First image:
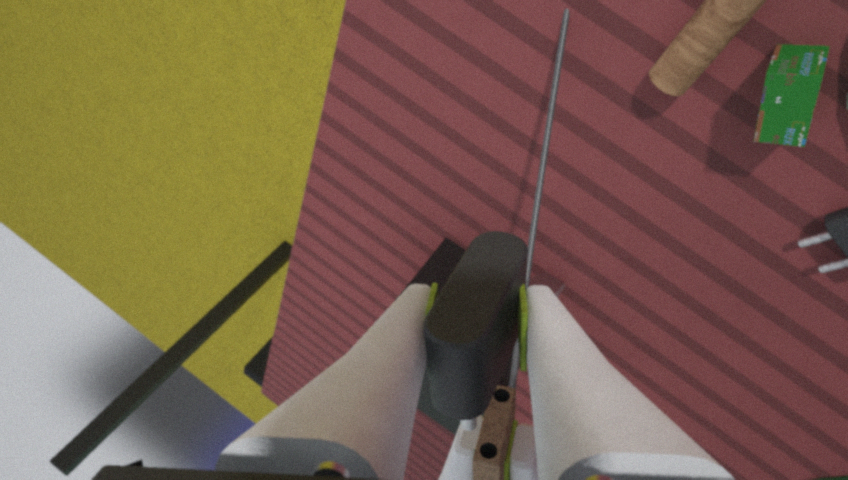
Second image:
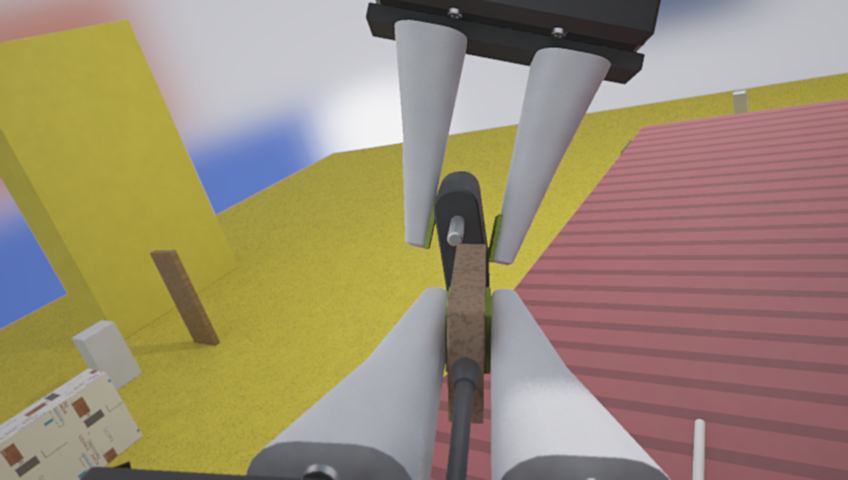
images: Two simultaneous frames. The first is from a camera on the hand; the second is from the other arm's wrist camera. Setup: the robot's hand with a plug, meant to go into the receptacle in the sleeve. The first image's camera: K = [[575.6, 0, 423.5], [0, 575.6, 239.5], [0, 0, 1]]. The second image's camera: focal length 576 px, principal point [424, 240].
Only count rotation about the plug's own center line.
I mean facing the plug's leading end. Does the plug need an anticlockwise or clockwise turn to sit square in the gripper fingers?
Clockwise
